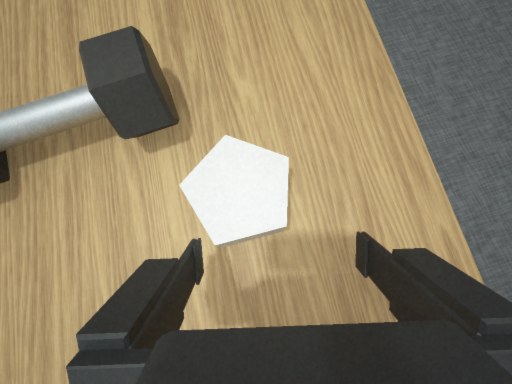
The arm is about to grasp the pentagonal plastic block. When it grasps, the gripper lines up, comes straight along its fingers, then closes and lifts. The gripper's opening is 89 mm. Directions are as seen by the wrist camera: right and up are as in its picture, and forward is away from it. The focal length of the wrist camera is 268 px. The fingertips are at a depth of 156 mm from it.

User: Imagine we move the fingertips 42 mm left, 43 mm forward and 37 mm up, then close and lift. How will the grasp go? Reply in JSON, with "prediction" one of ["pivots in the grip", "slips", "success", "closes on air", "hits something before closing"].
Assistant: {"prediction": "hits something before closing"}

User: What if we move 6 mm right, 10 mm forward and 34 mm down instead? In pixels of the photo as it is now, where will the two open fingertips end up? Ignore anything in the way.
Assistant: (215, 306) and (359, 301)
